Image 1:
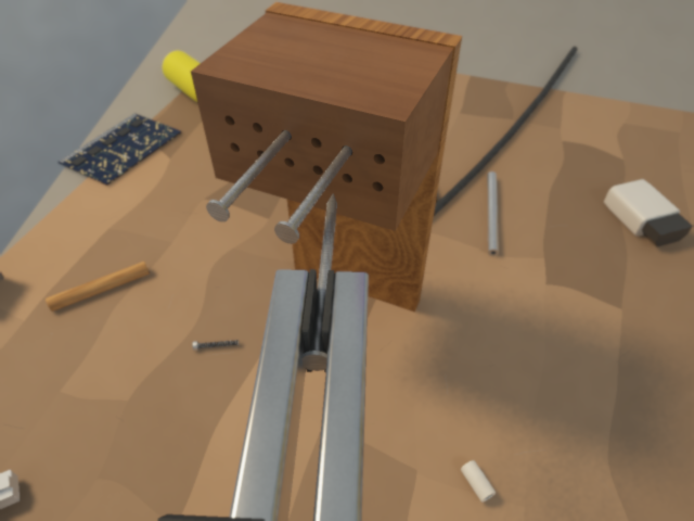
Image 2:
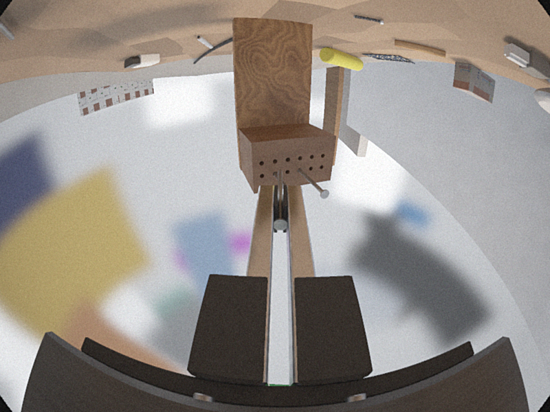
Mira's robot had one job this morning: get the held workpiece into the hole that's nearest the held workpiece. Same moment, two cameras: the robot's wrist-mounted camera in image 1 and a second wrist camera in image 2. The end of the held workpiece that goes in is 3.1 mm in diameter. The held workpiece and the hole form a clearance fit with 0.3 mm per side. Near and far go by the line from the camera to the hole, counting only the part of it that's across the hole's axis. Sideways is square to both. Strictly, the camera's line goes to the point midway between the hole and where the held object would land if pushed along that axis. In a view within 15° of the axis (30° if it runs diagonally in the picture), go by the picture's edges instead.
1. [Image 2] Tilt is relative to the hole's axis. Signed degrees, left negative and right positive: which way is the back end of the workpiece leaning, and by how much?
-21°

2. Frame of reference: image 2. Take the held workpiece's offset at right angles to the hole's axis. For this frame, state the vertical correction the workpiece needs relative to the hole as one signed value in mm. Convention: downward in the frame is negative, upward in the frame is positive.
+2 mm
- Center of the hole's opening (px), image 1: [347, 178]
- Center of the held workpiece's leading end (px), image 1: [333, 194]
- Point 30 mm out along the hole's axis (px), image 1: [305, 237]
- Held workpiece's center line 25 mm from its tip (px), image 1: [327, 251]
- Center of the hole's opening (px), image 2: [275, 161]
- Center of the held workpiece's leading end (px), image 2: [280, 169]
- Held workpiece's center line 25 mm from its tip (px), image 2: [280, 186]
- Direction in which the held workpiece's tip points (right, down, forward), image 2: [0.02, -0.58, 0.81]
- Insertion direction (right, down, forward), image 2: [-0.34, -0.54, 0.77]
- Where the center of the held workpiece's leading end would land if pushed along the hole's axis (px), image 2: [275, 163]
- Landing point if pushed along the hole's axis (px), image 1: [347, 174]

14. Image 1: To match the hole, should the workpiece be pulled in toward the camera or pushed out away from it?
Pushed out
